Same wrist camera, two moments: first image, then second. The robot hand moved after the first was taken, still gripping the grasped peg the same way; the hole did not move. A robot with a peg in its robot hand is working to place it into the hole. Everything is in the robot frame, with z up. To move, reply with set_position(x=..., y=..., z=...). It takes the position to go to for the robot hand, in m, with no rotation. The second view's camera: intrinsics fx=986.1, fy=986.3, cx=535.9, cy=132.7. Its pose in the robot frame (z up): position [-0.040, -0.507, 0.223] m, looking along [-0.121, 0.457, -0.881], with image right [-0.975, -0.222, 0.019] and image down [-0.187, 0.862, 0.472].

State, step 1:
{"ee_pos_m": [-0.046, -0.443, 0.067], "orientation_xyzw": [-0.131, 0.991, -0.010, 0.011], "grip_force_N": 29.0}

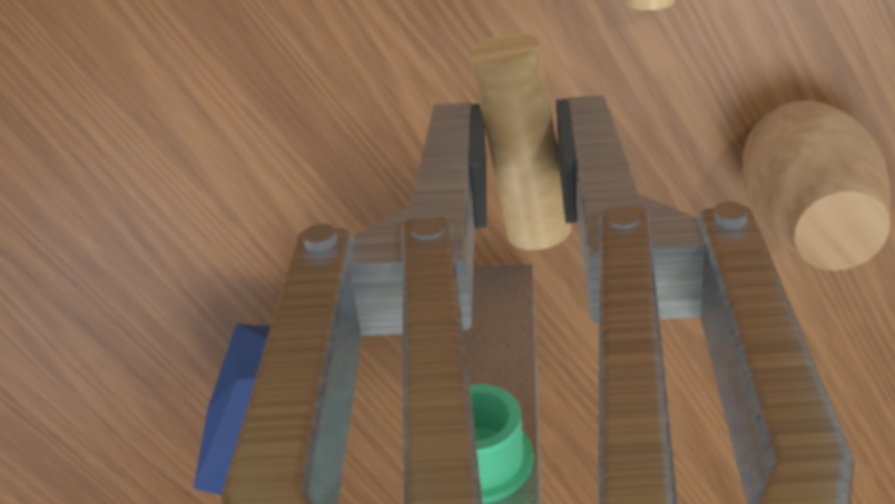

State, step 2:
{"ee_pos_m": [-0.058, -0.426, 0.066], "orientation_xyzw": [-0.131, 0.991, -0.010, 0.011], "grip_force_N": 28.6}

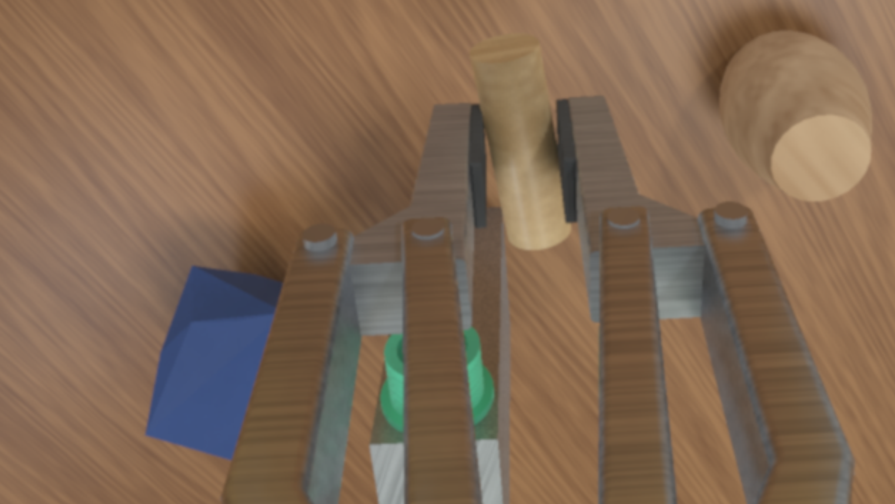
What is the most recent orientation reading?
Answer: [-0.131, 0.991, -0.010, 0.011]

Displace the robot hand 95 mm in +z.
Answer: set_position(x=-0.058, y=-0.426, z=0.161)
